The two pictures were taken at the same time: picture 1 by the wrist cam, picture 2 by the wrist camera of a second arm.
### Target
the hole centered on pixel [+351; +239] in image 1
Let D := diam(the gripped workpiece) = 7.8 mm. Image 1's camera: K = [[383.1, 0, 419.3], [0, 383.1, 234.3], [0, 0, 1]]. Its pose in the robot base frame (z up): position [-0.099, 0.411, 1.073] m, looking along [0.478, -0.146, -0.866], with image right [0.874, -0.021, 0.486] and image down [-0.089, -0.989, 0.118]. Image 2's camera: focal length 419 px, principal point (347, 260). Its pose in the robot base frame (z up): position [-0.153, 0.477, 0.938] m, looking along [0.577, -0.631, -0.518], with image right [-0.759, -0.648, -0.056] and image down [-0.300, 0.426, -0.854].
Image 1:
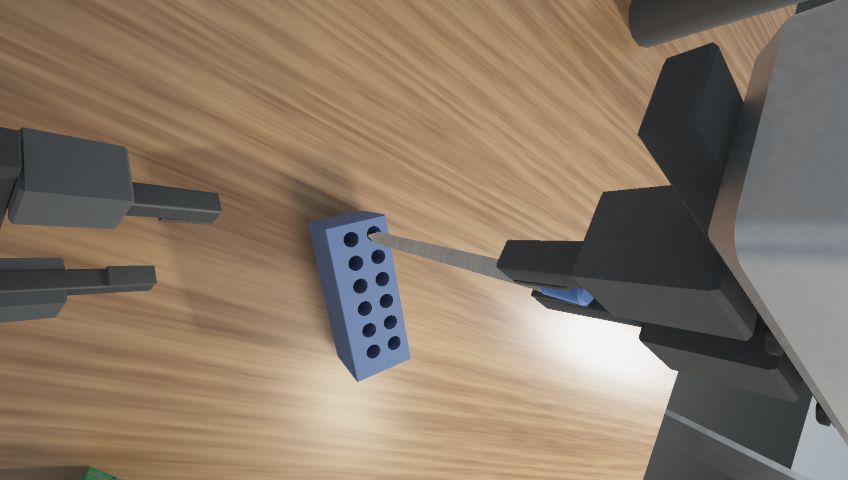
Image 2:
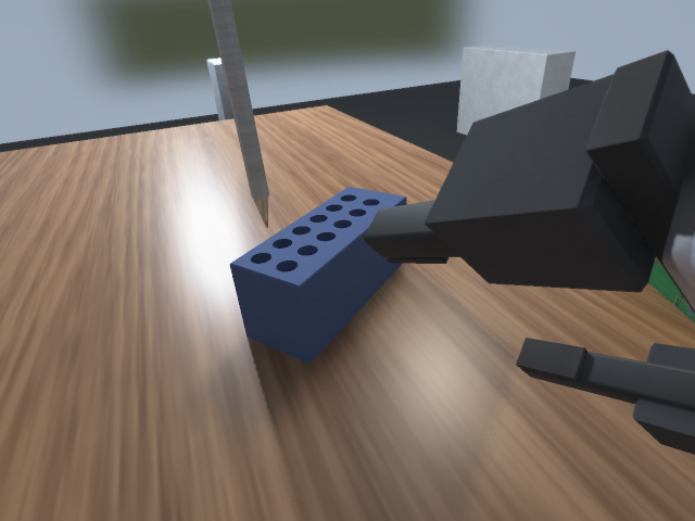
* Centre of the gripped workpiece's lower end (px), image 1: (368, 235)
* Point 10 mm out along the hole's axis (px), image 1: (356, 241)
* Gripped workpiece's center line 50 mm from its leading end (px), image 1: (409, 246)
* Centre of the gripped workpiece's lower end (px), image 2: (267, 227)
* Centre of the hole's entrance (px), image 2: (287, 265)
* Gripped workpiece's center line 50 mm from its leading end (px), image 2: (242, 109)
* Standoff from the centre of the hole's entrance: 21 mm
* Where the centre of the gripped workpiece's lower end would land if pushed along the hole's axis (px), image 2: (274, 268)
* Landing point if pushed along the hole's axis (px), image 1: (356, 231)

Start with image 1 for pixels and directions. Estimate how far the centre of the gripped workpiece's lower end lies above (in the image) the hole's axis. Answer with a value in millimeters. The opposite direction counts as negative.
+6

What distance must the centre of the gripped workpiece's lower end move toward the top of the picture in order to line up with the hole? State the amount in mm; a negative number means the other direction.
-6

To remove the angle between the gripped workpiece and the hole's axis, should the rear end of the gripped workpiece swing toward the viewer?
Yes

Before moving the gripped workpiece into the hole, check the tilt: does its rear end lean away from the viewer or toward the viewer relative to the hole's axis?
Away

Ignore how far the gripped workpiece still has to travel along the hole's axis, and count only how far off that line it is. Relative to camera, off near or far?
Far

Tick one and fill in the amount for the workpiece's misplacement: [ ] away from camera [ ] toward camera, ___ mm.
Away from camera, 1 mm

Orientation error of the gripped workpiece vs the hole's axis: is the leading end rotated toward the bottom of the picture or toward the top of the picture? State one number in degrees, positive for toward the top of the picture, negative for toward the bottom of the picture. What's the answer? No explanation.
-1.5
